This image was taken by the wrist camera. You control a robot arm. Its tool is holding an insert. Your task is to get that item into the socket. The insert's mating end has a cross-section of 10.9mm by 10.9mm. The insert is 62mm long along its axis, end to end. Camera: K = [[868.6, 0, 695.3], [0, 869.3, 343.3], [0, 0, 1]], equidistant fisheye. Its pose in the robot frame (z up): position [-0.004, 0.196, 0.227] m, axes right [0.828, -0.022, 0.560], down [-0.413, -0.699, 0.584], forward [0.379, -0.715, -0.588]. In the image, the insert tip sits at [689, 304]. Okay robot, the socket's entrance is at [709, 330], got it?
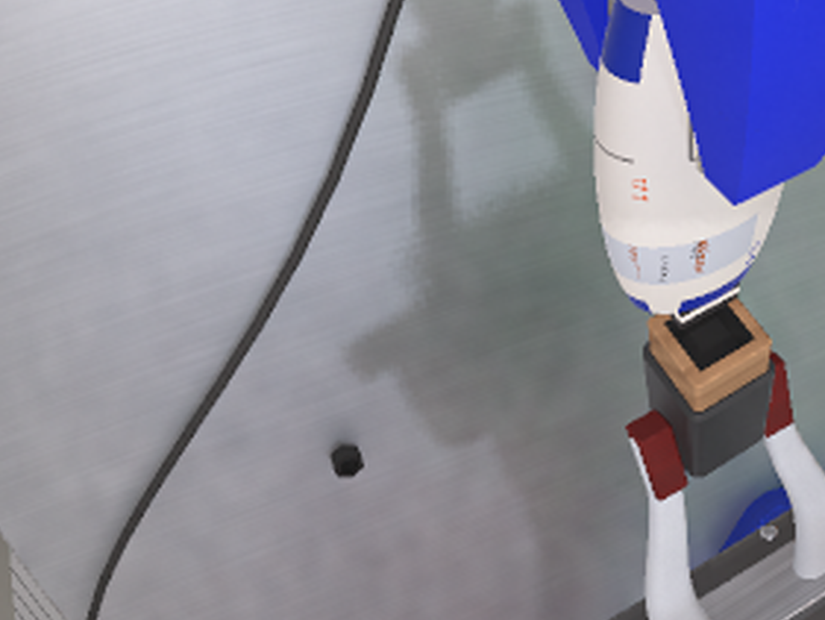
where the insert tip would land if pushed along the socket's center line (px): [689, 334]

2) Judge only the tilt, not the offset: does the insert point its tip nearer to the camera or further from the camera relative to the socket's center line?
nearer

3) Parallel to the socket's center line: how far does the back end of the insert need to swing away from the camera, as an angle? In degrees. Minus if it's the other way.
-4

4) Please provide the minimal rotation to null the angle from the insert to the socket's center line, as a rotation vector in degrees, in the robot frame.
[2, -1, 4]
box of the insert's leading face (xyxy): [661, 282, 717, 328]
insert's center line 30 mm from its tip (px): [696, 176]
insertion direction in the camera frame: [0.00, 0.47, 0.88]

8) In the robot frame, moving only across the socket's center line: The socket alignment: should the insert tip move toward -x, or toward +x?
+x

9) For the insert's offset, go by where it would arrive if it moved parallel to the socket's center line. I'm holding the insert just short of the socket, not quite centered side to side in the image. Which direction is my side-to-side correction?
Rightward.

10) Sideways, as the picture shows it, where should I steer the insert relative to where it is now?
Further right

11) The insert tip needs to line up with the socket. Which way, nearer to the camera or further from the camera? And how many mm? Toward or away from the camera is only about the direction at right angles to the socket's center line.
further, 0.7 mm

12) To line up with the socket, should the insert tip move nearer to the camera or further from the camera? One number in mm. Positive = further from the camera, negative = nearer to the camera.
0.7
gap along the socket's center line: 9.9 mm

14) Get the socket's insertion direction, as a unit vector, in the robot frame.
[0.14, -0.96, -0.24]

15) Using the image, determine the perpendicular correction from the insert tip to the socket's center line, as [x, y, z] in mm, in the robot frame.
[3.1, 0.1, 1.4]
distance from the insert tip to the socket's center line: 3.4 mm
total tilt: 5°
